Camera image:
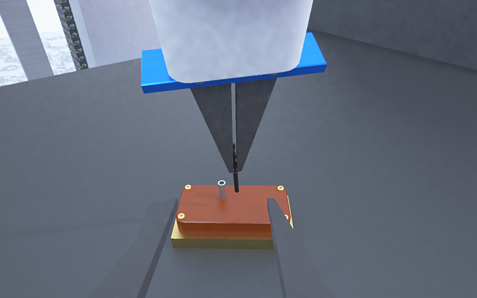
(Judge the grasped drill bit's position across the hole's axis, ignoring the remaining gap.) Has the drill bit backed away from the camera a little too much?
No
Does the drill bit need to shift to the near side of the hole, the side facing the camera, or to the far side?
far
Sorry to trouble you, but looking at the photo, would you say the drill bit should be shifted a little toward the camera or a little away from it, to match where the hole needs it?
away
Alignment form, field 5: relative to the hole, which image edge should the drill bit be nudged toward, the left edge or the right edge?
Left edge
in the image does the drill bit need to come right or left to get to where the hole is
left
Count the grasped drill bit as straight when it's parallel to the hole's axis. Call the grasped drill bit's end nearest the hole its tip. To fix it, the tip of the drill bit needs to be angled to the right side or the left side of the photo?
It needs to be angled to the left side.
